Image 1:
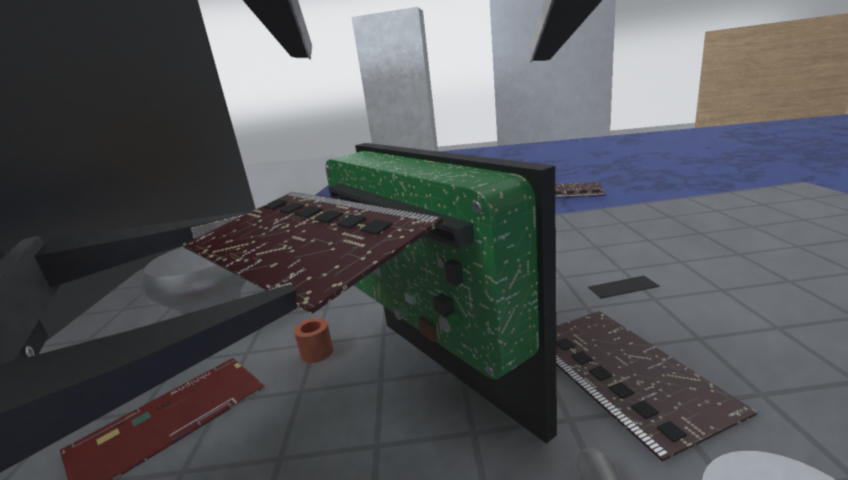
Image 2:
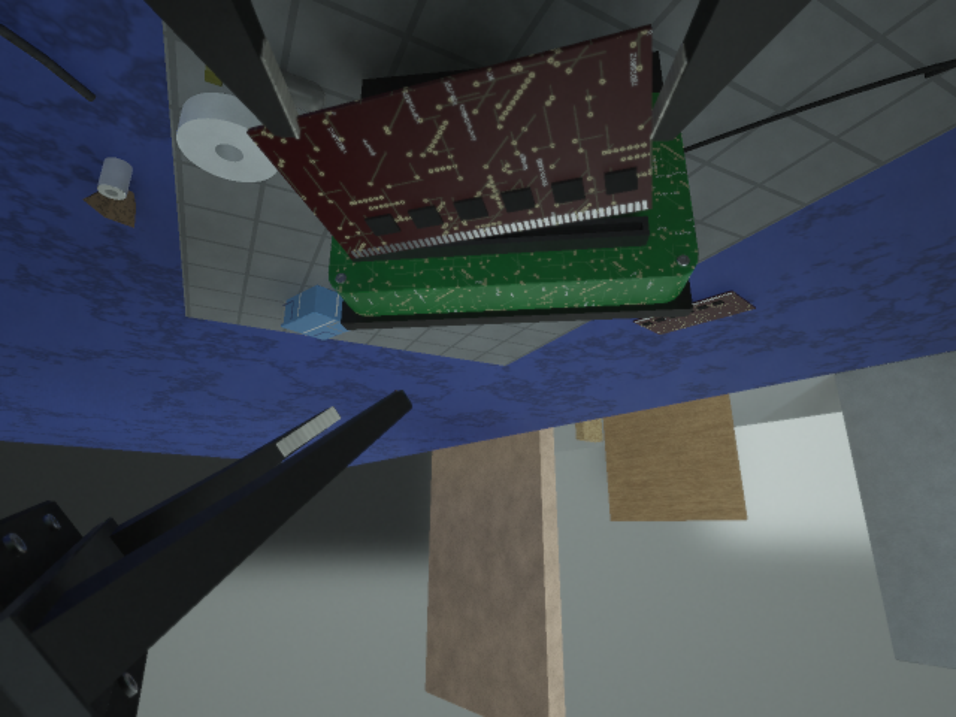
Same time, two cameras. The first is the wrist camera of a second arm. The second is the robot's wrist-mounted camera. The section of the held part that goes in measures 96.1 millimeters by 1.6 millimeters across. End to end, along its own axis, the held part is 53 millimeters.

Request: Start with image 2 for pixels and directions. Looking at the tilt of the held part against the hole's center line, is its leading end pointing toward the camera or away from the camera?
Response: toward

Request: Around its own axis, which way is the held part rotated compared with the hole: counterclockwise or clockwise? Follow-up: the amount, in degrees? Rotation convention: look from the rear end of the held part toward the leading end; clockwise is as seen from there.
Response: 0°

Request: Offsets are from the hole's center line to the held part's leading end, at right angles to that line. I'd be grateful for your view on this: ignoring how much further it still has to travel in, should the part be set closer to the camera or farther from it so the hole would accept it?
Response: farther

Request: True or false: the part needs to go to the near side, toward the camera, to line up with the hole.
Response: False

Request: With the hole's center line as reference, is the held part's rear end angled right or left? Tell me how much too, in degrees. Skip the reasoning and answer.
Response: left, 9°

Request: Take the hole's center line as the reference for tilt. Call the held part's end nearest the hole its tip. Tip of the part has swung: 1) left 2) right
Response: 2

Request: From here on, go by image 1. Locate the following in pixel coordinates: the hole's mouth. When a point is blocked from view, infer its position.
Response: [380, 211]

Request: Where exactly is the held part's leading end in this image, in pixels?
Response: [354, 203]

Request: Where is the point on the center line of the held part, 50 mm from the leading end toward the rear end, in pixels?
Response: [241, 266]

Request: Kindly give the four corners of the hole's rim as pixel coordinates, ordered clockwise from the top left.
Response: [331, 191], [452, 232], [452, 241], [332, 197]

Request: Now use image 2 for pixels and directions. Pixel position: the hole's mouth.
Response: [492, 234]

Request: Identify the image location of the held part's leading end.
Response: [490, 234]

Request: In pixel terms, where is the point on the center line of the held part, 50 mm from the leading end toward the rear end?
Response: [432, 97]

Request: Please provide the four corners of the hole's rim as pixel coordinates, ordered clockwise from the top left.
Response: [355, 238], [638, 221], [639, 230], [354, 246]

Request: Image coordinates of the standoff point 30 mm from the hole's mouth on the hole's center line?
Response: [483, 178]

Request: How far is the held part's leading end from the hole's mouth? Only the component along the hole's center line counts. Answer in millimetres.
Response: 11.0 mm

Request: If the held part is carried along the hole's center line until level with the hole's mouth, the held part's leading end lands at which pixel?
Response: [493, 251]

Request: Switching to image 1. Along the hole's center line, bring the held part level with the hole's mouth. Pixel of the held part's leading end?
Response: [377, 196]

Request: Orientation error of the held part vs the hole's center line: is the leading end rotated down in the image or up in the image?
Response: up

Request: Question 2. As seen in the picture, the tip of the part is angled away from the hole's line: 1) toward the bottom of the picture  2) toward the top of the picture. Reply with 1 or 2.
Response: 2
